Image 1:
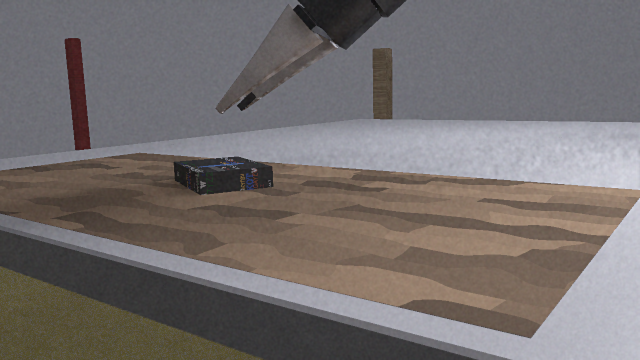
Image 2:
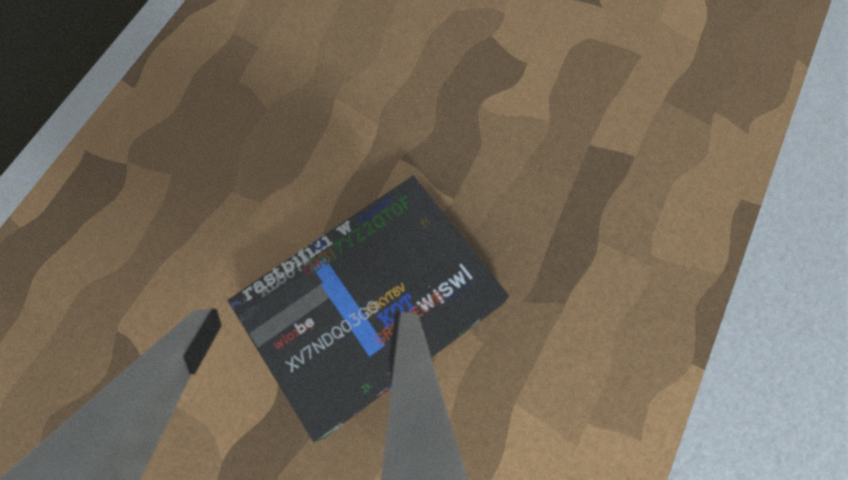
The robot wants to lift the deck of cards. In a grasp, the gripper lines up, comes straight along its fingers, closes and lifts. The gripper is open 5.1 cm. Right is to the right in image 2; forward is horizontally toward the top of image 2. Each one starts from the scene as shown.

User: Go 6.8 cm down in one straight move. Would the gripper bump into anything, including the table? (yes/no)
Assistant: yes

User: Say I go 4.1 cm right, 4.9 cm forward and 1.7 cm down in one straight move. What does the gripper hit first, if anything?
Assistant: Nothing

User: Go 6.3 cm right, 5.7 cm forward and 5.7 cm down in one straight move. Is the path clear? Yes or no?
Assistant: No
